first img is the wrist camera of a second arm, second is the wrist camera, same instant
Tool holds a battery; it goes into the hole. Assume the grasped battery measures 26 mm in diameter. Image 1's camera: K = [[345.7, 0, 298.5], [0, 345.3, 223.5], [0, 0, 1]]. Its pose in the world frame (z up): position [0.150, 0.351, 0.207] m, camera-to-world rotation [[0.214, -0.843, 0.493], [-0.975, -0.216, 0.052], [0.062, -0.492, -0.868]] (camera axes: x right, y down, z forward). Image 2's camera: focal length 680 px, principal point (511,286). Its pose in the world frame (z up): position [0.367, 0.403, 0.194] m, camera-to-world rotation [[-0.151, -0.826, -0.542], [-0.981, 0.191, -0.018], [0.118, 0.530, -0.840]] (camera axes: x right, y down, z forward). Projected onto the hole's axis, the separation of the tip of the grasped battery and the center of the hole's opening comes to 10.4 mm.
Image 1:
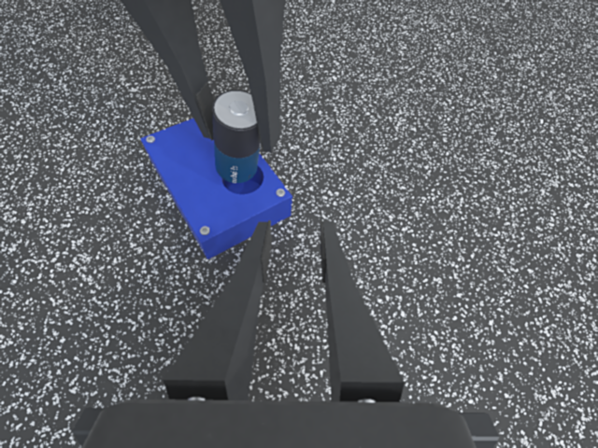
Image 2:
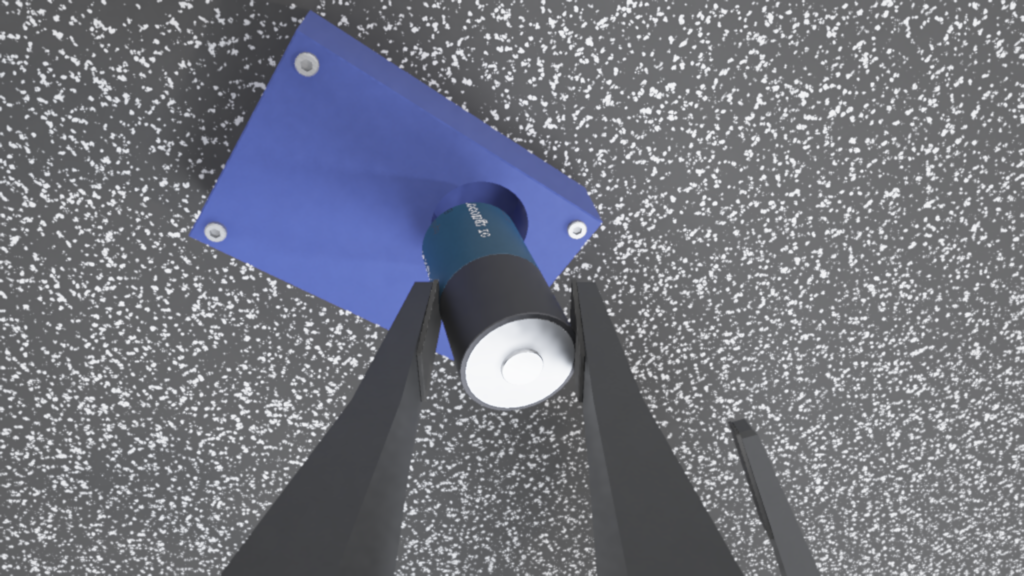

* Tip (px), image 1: (236,165)
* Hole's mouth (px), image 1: (242,177)
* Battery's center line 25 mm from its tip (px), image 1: (237,140)
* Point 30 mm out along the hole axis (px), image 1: (238,145)
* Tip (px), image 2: (470,245)
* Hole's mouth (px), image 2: (480,226)
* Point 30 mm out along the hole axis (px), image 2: (489,283)
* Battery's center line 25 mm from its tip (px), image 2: (492,298)
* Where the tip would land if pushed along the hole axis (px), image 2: (467,228)
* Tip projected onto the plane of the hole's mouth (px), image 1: (237,175)
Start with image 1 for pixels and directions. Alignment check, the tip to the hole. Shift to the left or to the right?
Right
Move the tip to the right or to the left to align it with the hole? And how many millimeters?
3.0 mm right
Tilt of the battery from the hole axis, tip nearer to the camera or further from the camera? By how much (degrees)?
6 deg further
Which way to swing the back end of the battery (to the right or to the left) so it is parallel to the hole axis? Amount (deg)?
6 deg left
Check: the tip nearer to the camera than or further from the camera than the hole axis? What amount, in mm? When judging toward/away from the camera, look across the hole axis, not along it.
1.7 mm further
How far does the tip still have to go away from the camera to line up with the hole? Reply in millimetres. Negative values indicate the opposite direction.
-1.7
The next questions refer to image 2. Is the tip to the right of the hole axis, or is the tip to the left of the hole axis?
Left
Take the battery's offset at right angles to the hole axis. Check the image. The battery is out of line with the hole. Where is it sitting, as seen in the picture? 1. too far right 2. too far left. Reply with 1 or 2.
2
